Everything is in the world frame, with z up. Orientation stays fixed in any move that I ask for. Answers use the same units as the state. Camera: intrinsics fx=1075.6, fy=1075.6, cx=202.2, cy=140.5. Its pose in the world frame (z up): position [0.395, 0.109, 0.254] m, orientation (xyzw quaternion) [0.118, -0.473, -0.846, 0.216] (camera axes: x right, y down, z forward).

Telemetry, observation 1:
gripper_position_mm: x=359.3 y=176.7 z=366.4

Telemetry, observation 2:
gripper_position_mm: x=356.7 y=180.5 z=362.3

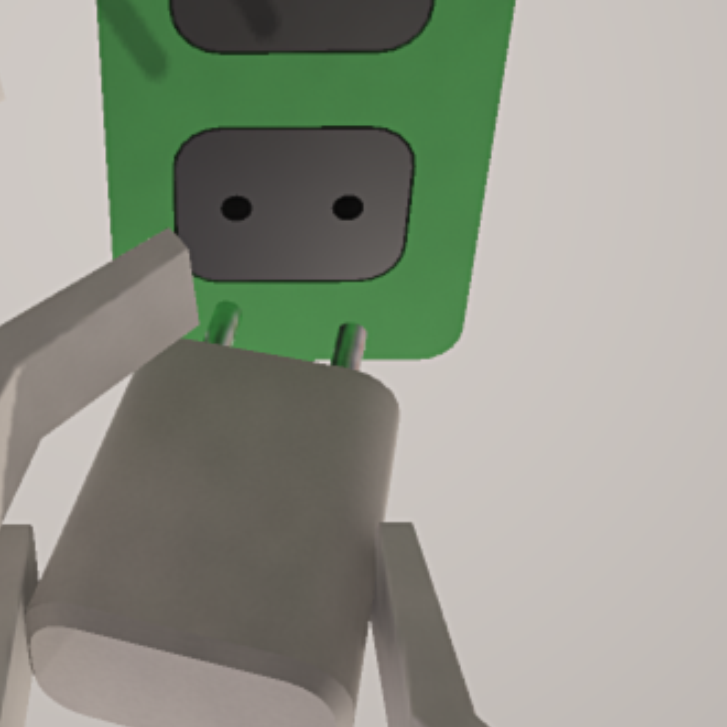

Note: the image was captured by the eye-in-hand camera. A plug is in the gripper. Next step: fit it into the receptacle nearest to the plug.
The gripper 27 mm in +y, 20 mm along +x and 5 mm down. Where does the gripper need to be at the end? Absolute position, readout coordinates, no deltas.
x=376.7 y=207.5 z=357.3
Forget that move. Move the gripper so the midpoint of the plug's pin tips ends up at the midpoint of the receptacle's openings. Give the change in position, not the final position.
x=-13.8 y=21.3 z=-2.9
